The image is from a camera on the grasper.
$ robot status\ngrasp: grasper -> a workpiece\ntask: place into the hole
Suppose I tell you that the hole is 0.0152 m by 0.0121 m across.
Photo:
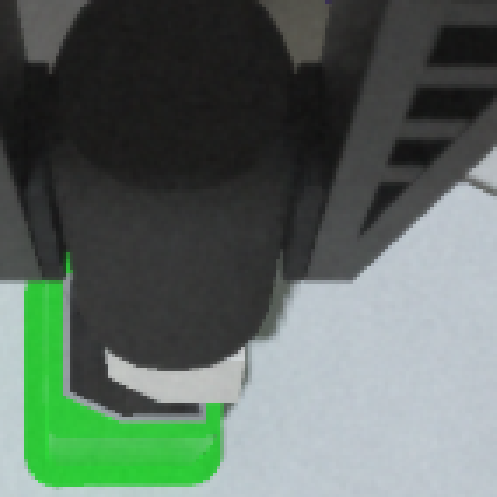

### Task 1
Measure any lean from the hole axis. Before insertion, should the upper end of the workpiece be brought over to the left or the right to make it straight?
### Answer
right
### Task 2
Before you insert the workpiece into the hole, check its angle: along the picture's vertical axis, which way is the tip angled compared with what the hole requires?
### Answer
Down
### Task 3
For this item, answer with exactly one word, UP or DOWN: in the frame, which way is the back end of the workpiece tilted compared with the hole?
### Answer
UP
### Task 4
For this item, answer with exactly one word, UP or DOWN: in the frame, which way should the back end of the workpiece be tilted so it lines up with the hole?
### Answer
DOWN
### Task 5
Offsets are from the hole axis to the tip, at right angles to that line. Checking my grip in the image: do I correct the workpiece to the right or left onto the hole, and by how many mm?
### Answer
Left, 3.2 mm
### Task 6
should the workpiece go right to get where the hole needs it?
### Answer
no
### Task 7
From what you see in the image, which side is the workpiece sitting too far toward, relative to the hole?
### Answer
The right
